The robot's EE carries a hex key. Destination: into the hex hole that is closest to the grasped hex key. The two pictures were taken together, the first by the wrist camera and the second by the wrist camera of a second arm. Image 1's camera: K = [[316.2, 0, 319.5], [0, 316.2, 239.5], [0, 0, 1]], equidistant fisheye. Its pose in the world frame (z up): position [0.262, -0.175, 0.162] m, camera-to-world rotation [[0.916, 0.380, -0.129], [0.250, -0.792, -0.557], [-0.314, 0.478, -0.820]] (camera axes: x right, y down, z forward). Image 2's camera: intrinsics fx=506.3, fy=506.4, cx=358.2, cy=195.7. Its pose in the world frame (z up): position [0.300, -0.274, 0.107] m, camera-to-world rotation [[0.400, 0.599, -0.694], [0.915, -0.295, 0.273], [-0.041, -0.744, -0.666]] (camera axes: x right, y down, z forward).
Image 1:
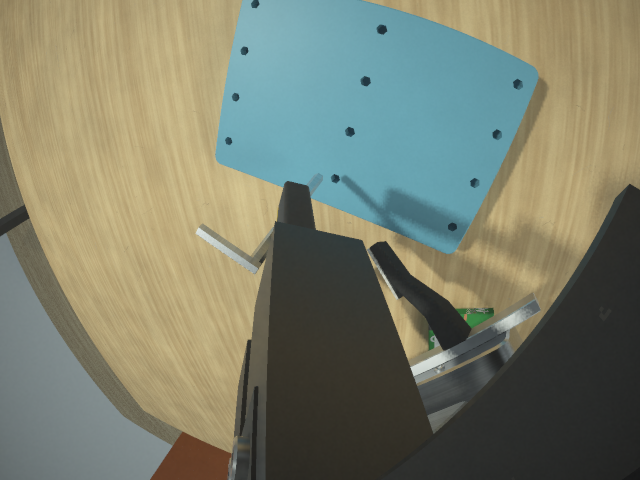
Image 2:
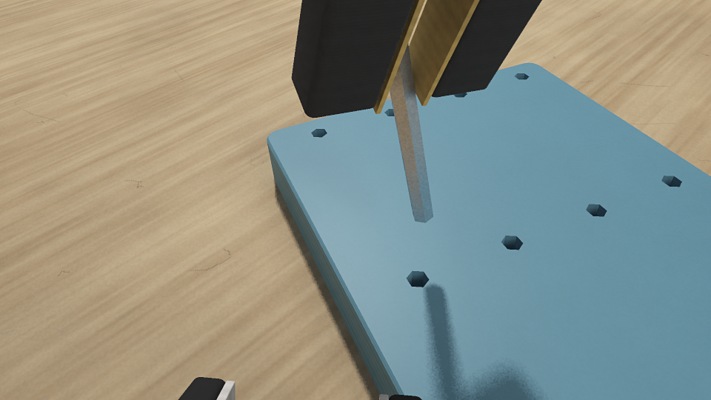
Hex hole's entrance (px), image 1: (335, 178)
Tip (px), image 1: (319, 177)
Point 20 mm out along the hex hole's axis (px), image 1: (323, 192)
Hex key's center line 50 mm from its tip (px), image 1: (268, 243)
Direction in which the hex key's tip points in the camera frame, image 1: [0.35, -0.61, 0.71]
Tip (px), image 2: (423, 215)
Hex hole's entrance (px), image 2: (417, 278)
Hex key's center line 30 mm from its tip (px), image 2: (404, 103)
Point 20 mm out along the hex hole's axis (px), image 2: (421, 215)
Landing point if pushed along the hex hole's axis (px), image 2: (420, 257)
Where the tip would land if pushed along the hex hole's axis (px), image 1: (327, 168)

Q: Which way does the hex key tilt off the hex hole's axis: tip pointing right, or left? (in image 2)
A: Right

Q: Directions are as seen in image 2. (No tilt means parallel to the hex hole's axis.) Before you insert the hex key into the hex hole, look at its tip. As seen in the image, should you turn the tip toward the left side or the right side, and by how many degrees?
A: The left side, 8 degrees

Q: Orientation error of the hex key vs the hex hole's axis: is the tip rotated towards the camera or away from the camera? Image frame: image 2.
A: Away

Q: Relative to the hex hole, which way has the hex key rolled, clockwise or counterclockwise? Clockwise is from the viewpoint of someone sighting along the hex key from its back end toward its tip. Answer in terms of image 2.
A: Clockwise

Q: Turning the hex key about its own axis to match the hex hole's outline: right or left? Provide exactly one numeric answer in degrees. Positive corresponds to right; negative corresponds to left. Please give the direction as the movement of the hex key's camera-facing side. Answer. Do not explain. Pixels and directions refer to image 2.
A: +15

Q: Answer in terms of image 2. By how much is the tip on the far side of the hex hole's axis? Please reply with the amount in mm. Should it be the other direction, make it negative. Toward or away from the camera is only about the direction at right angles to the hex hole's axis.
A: +6.4

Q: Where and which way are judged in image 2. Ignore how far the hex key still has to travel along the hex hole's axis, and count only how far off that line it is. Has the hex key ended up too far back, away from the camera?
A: Yes

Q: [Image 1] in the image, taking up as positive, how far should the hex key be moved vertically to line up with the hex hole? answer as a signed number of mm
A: -4.9 mm

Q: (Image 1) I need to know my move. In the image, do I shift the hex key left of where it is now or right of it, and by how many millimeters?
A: Right of it, 4.1 mm
